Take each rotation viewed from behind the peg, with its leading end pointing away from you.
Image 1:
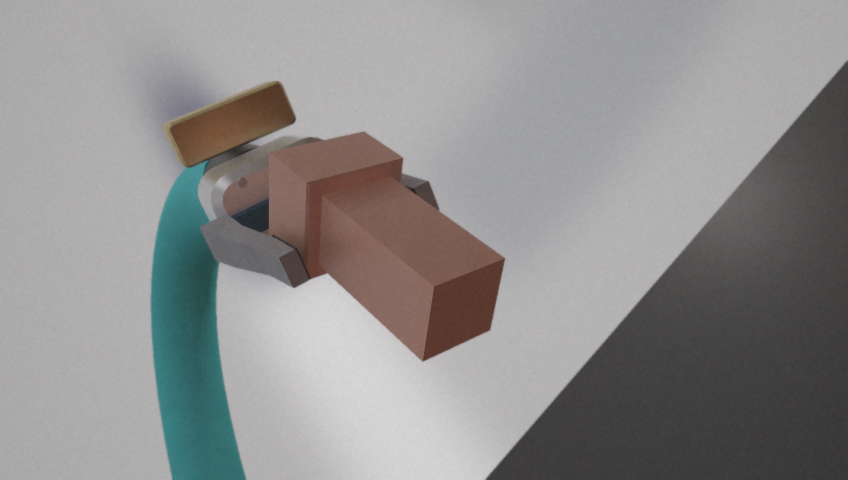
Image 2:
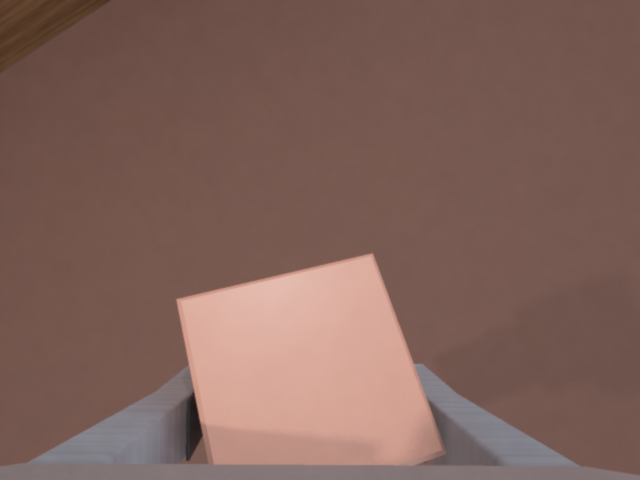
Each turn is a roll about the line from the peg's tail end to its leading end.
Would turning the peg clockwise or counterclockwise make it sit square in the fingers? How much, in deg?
clockwise, 17°
